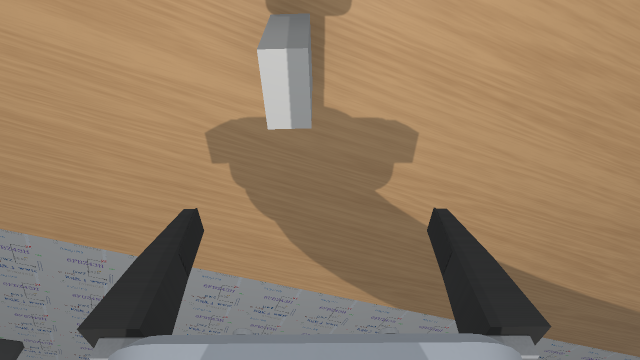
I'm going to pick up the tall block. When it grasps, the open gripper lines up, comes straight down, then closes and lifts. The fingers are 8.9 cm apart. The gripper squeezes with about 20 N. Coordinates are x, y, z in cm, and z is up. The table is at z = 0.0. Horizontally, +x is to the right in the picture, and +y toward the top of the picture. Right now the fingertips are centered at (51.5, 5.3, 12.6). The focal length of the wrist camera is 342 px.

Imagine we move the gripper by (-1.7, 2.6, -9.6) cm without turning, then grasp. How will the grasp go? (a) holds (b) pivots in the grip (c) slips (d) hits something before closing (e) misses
a
